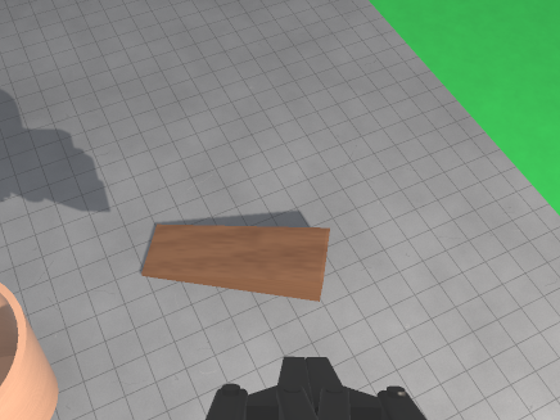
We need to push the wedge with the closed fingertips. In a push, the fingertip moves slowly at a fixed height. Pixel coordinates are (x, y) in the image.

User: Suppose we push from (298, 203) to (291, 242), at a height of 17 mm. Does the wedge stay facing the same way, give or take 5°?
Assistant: No.
